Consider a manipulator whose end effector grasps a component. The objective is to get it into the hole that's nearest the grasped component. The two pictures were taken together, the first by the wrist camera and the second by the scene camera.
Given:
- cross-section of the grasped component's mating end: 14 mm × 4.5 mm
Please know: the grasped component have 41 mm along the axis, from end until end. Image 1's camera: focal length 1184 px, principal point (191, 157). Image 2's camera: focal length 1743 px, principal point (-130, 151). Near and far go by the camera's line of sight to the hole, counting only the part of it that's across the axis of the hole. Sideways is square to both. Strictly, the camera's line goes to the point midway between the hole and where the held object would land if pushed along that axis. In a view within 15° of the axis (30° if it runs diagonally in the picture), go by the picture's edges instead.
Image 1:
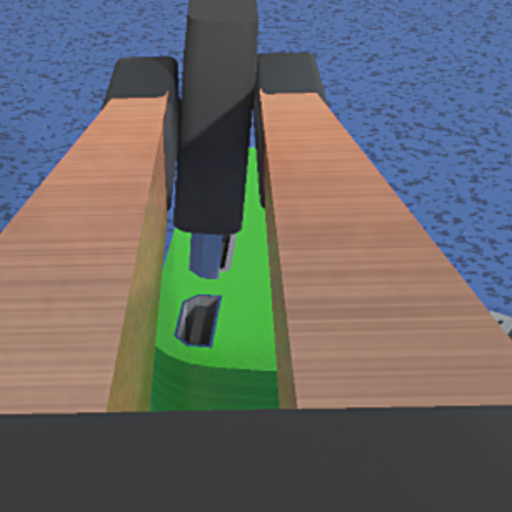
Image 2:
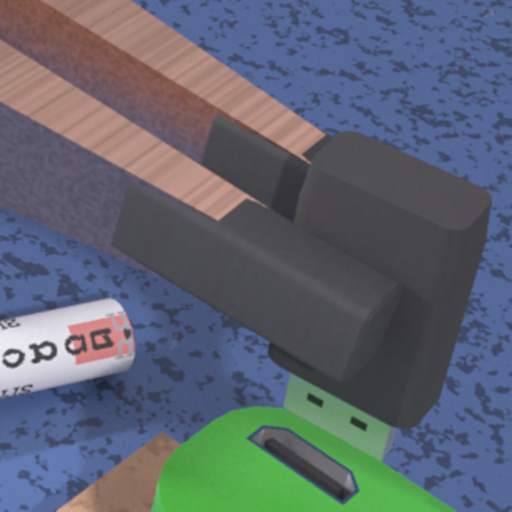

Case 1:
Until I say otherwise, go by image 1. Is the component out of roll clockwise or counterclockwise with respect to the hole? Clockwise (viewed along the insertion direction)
counterclockwise
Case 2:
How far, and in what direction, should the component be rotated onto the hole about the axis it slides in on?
6 degrees clockwise
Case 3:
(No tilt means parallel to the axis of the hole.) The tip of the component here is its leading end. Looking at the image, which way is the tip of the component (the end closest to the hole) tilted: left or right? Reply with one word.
left
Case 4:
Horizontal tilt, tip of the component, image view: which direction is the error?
Left
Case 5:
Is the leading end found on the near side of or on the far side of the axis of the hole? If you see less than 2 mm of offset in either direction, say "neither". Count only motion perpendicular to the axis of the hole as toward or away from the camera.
far side
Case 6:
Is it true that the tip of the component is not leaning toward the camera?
Yes
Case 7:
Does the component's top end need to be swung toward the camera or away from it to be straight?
The top end needs to be swung away from the camera.
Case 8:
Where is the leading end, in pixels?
(204, 256)
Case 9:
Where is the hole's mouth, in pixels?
(197, 319)
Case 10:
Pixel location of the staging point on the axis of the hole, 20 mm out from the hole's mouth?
(198, 202)
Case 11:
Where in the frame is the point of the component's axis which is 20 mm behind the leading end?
(213, 136)
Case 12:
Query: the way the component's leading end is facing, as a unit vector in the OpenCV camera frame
[-0.06, 0.91, 0.42]
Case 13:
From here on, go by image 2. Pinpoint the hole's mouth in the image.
(306, 460)
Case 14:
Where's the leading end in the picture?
(339, 425)
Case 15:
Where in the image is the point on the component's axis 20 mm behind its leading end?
(368, 311)
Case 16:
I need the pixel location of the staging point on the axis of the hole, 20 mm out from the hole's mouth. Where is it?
(340, 350)
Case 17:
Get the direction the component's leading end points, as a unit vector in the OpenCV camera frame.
[-0.01, 0.79, 0.62]
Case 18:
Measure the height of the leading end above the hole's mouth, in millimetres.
9.4
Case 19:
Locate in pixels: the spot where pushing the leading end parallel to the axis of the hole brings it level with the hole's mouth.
(323, 475)
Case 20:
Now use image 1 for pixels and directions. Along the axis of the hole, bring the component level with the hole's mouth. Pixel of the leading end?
(203, 309)
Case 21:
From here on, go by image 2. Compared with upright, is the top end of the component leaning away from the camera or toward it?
toward
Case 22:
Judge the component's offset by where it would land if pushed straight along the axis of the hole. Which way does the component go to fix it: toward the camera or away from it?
Away from the camera, 1.7 mm.
